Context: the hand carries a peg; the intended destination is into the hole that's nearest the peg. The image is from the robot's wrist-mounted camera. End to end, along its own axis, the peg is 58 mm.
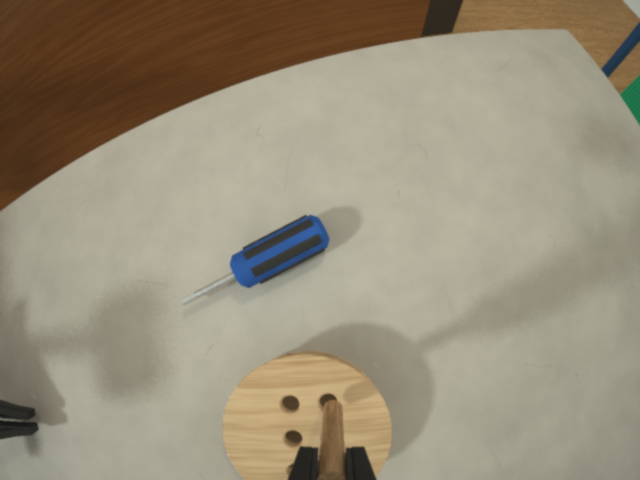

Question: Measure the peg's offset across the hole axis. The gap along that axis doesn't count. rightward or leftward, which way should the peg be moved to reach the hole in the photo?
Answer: leftward
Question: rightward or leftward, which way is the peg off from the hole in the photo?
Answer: rightward
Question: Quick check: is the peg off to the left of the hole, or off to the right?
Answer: It's off to the right.
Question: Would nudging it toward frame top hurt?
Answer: No
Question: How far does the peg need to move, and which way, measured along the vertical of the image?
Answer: 0.9 mm toward the top
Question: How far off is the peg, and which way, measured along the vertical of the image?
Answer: 0.9 mm toward the bottom
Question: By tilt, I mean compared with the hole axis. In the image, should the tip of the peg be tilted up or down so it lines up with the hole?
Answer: down
